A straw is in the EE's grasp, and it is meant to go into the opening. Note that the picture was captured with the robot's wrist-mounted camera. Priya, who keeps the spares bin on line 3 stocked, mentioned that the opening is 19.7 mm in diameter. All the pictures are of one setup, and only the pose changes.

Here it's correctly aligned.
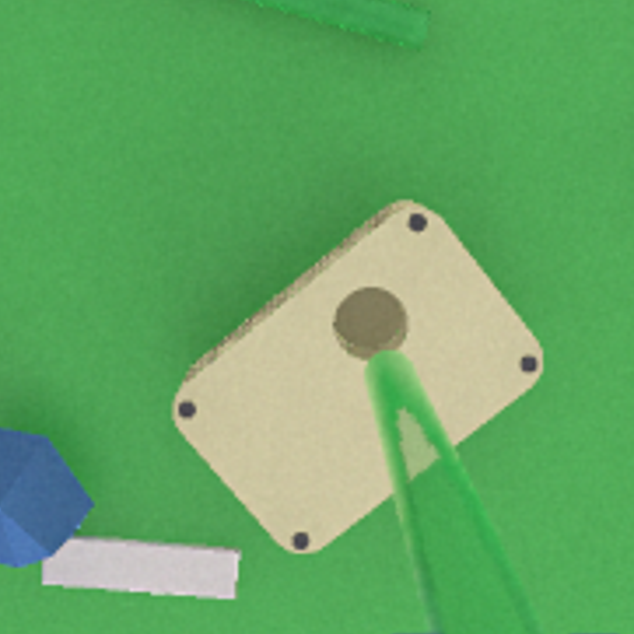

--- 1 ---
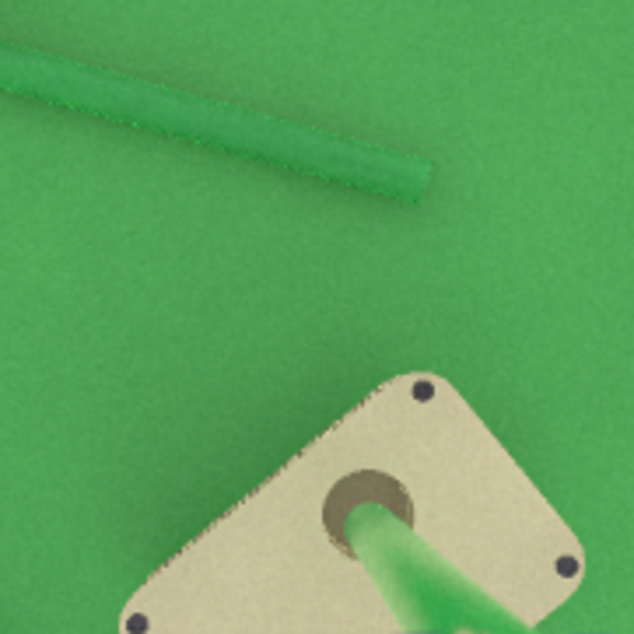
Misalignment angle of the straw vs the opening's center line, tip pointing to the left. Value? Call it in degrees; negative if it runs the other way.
2
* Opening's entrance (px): [368, 516]
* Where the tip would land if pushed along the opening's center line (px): [368, 525]
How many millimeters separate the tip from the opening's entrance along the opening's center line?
Unclear when looking along the axis: roughly 0 to 19 mm. A look from the side would settle it.

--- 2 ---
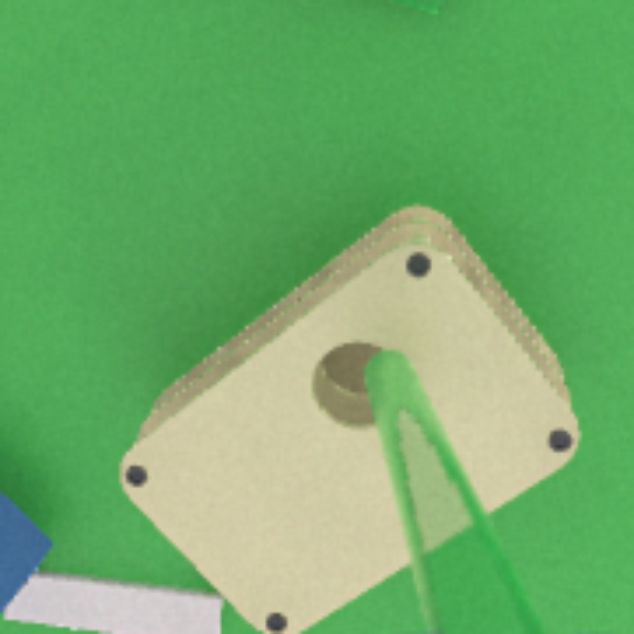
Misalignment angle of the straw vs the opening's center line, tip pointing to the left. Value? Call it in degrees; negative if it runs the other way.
5
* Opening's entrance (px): [358, 386]
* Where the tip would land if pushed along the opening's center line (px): [389, 372]
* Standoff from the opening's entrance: 1.3 mm

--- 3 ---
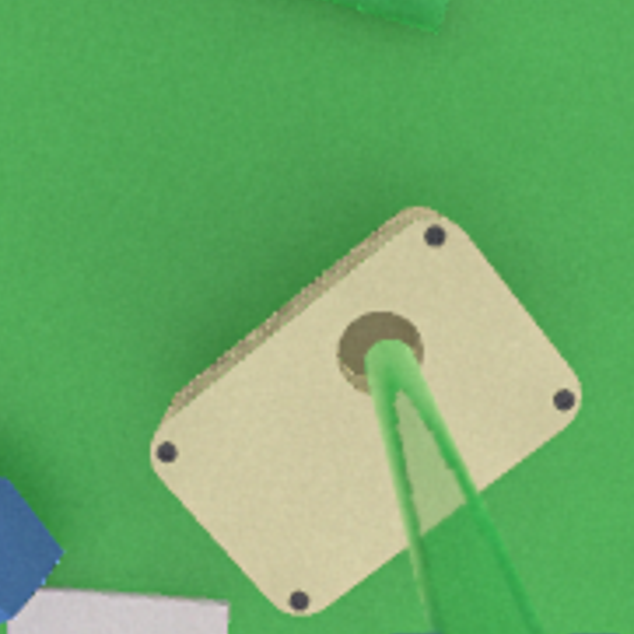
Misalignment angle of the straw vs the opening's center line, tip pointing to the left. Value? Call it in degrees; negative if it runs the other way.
0
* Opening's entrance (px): [380, 354]
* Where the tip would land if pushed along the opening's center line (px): [382, 342]
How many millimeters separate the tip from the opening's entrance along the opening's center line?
Unclear when looking along the axis: roughly 13 to 39 mm. A look from the side would settle it.

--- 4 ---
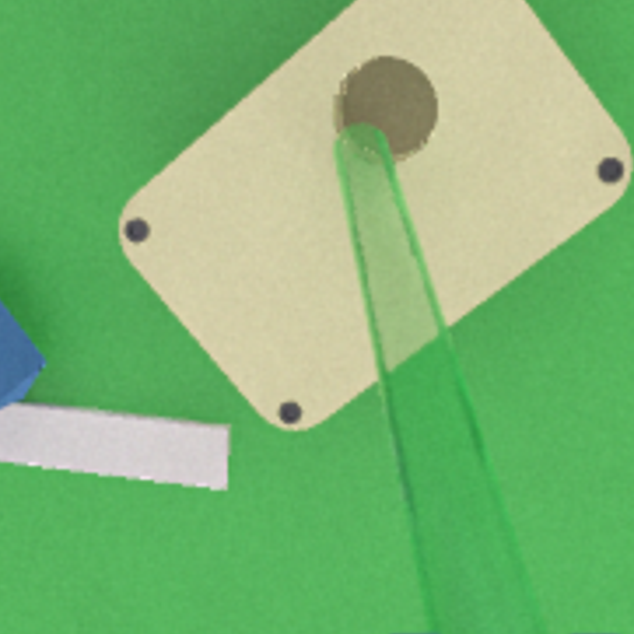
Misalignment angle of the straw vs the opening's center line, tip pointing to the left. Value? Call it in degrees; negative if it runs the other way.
10
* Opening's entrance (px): [385, 111]
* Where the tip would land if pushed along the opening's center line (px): [361, 149]
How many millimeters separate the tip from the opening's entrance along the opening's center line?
Unclear when looking along the axis: roughly 0 to 15 mm. A look from the side would settle it.

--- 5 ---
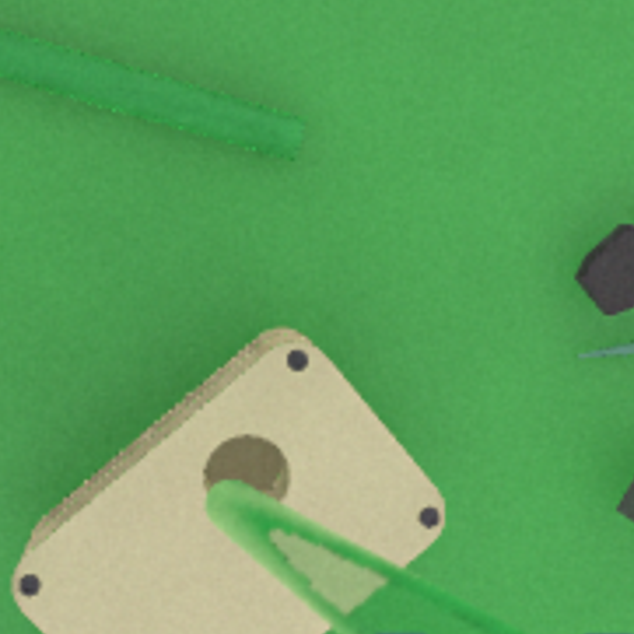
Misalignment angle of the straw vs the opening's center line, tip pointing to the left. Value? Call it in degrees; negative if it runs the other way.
7
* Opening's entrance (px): [247, 477]
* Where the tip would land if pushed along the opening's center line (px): [225, 479]
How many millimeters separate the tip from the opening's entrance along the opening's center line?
Unclear when looking along the axis: roughly 12 to 38 mm. A look from the side would settle it.

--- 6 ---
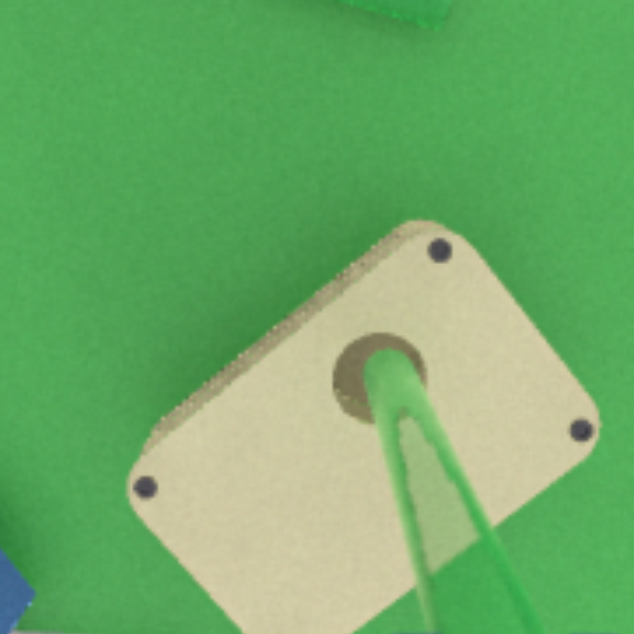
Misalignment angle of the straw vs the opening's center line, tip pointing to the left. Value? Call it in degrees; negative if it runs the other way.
0
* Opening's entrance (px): [380, 380]
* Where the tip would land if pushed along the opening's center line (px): [388, 374]
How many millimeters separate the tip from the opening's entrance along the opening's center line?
Unclear when looking along the axis: roughly 0 to 15 mm. A look from the side would settle it.

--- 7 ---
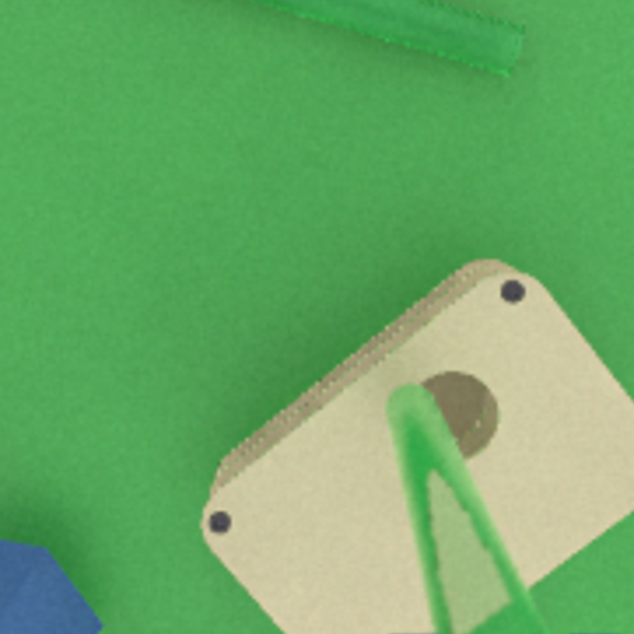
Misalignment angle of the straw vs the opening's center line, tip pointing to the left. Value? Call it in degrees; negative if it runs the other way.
-1
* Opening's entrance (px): [451, 417]
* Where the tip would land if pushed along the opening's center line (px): [409, 406]
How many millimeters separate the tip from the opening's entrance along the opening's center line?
Unclear when looking along the axis: roughly 0 to 17 mm. A look from the side would settle it.
